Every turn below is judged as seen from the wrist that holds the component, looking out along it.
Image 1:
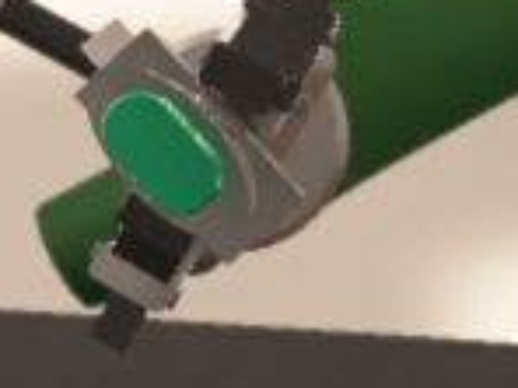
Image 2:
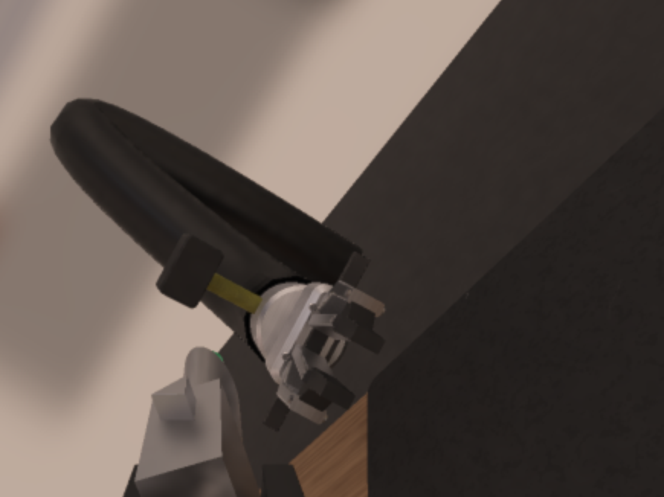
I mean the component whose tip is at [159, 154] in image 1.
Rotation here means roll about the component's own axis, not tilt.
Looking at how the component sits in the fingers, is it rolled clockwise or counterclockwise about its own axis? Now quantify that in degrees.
Counterclockwise, 18°

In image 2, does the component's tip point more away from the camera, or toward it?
Away
